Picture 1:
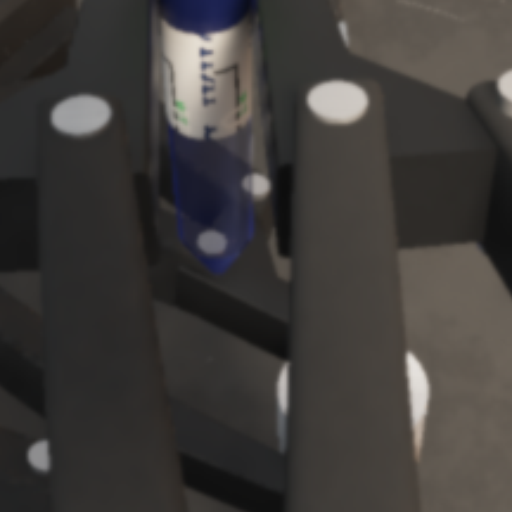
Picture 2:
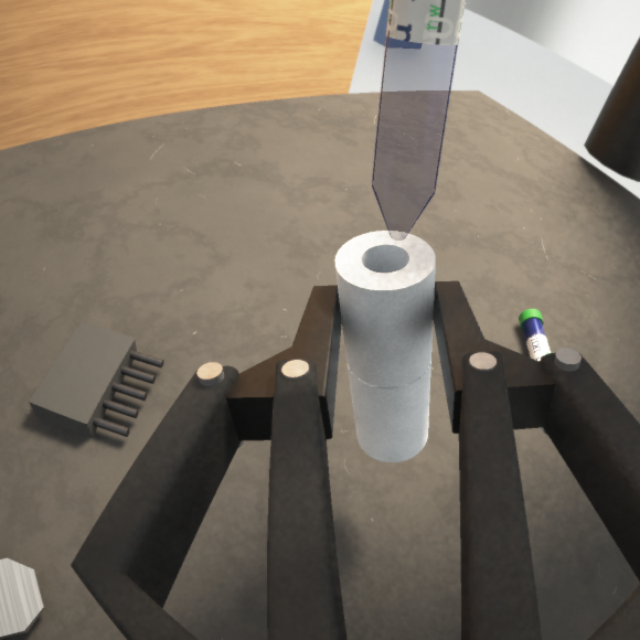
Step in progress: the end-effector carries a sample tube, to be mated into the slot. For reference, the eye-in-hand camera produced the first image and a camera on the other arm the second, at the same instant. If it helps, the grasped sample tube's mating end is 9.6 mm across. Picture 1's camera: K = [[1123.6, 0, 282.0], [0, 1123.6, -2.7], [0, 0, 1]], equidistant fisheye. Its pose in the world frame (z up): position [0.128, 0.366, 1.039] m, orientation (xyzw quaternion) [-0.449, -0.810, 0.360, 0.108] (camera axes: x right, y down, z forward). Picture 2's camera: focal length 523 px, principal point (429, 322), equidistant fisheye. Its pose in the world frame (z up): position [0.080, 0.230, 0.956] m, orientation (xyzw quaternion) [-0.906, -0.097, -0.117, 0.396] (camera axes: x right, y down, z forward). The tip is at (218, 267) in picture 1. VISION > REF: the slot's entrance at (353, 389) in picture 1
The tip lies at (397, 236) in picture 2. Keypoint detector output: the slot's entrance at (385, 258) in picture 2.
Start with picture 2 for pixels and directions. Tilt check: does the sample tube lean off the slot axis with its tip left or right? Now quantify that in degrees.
6° left
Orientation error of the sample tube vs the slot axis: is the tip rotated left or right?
Left
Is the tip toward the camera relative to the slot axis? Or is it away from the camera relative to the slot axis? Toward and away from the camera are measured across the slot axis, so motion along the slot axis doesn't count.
Toward
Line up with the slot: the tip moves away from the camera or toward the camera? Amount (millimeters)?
20 mm away
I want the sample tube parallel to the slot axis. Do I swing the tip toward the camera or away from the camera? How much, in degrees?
4° away
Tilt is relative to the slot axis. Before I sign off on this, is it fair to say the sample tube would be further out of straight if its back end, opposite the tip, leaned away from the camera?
Yes
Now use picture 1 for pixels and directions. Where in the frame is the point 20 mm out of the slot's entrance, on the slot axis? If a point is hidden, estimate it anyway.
(359, 297)
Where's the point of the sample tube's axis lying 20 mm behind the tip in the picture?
(212, 171)
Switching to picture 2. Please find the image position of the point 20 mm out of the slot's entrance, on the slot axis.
(382, 172)
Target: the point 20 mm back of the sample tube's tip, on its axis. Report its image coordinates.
(412, 115)
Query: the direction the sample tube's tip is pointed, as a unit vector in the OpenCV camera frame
[-0.13, 0.78, 0.62]
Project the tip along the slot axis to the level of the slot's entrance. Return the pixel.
(399, 321)
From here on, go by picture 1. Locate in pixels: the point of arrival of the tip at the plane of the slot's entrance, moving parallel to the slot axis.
(224, 352)
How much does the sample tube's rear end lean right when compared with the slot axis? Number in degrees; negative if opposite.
+1
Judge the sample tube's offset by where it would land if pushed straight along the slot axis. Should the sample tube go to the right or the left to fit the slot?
It should go to the right.
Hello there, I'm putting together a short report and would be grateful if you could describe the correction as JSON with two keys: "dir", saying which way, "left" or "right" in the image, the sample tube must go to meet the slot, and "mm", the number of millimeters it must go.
{"dir": "right", "mm": 18}
